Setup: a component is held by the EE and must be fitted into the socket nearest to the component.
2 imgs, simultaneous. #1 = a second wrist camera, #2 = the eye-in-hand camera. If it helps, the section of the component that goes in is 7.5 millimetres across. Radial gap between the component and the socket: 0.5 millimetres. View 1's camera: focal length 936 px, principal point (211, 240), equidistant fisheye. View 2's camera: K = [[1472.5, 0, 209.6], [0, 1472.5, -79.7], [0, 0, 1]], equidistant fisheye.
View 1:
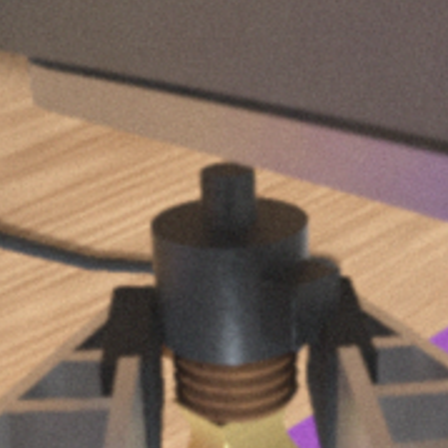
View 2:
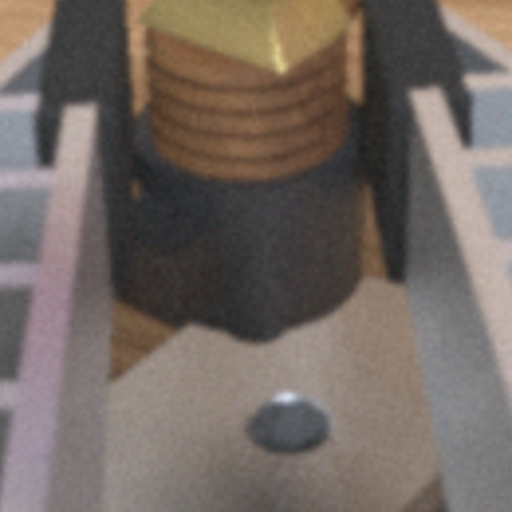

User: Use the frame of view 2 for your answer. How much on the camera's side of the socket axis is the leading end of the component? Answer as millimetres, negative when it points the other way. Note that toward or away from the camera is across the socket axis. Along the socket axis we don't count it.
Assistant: -4
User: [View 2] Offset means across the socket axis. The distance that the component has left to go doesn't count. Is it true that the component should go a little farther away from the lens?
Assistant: No
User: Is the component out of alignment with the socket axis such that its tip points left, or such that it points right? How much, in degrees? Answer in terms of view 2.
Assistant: 0.2 degrees right
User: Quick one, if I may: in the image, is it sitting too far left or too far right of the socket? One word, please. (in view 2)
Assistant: left
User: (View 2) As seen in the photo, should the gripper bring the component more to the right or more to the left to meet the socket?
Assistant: It should bring it more to the right.
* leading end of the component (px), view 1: (227, 168)
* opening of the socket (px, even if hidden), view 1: (202, 98)
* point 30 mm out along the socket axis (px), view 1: (212, 316)
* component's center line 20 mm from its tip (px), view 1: (233, 307)
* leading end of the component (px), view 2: (256, 321)
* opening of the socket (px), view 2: (288, 424)
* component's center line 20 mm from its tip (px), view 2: (250, 154)
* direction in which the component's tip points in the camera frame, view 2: [0.05, 0.92, 0.40]
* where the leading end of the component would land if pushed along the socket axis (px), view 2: (259, 400)
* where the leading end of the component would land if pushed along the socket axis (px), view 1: (224, 90)
